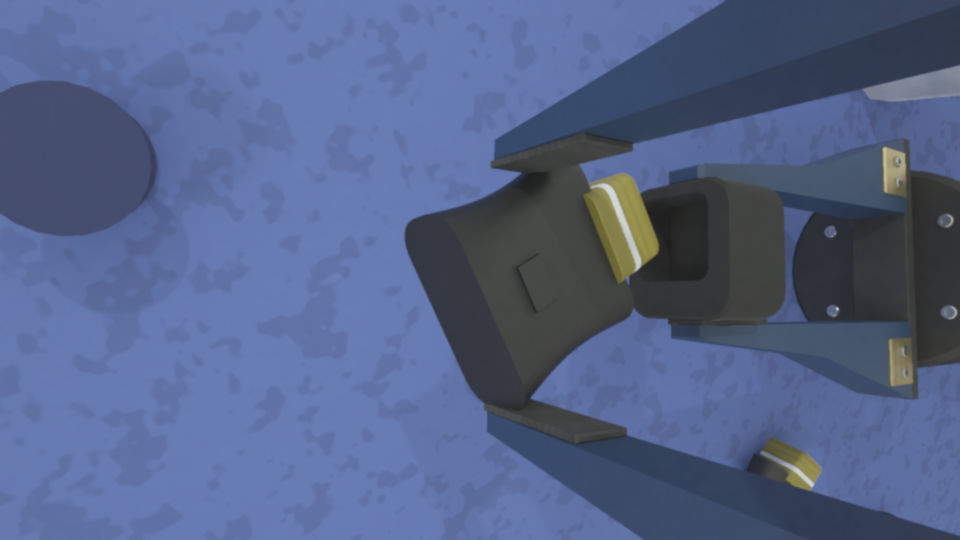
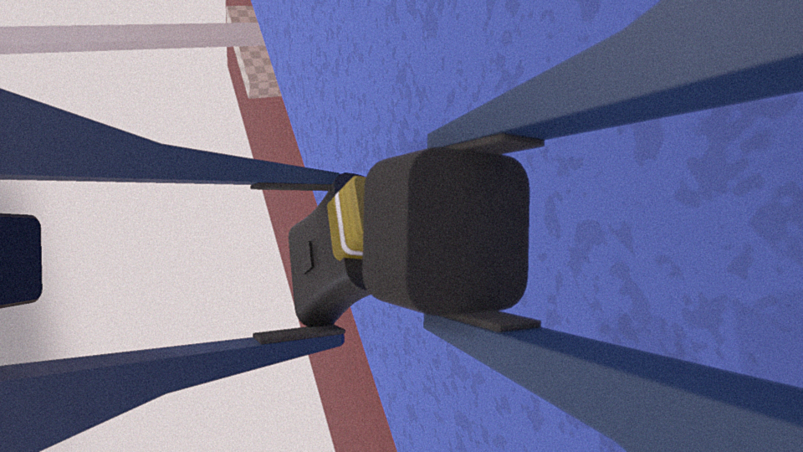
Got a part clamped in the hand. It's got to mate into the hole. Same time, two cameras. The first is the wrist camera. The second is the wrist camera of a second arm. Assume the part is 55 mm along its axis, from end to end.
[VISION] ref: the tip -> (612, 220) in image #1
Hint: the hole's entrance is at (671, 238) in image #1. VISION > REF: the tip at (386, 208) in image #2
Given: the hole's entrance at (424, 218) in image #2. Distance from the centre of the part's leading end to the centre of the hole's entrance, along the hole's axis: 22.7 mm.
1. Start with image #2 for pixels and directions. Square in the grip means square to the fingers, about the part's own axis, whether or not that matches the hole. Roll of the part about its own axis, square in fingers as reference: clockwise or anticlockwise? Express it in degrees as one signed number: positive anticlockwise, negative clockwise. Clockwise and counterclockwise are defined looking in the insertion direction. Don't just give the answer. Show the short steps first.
Across its tip, its midline runs from (381, 180) to (392, 239)
Square in the fingers, that would run from (377, 179) to (396, 239)
So it's rolled about 8° anticlockwise
Final answer: 8

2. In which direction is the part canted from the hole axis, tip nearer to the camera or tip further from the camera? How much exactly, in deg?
10° further

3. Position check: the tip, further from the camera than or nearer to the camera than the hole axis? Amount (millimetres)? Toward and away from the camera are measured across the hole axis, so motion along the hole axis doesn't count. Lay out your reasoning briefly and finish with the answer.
Image #2: tip at (386, 208), hole at (424, 218)
Image #1: tip at (612, 220), hole at (671, 238)
Let g be the gap along the axis, d the offset away from image #2's camera, and s the offset downward in image #2
s ≈ -3.3 mm
In image #2 it looks 11.9 mm out along the axis: 0.54 g - 0.84 d - 0.02 s = 11.9
In image #1 it looks 15.1 mm out along the axis: 0.64 g + 0.76 d - 0.08 s = 15.1
Solving: g = 22.6 mm, d = 0.5 mm
Final answer: 0.5 mm further

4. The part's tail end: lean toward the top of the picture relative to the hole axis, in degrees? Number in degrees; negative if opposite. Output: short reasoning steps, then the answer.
Tip at (386, 208)
50 mm back along its center line: (318, 268)
If it were straight, that would be at (329, 212)
The difference has a component of 54.9 px toward the bottom of the picture
At about 2.5 px/mm, that's 54.9 / 2.5 = 22.0 mm
Its tail end leans asin(22.0 / 50) = 26° that way, so its tip points toward the top of the picture
Final answer: -26

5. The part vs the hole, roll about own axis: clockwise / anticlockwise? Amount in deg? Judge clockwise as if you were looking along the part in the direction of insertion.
4° anticlockwise

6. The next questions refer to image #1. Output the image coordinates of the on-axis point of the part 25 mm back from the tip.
(553, 258)

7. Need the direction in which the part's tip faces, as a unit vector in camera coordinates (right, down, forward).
[0.69, -0.41, 0.60]

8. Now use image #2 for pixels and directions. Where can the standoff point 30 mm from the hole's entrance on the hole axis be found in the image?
(375, 219)

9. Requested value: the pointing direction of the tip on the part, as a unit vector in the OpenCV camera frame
[0.55, -0.44, -0.71]

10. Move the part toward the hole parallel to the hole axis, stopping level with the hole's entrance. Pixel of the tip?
(425, 206)

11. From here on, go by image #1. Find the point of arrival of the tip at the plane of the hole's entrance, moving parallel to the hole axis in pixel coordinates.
(670, 227)

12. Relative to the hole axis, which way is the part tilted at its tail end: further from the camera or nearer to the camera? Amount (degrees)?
13° nearer

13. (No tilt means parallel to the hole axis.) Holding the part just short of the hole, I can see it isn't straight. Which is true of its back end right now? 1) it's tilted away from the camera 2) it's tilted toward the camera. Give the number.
2

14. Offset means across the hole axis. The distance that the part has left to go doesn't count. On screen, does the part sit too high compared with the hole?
Yes
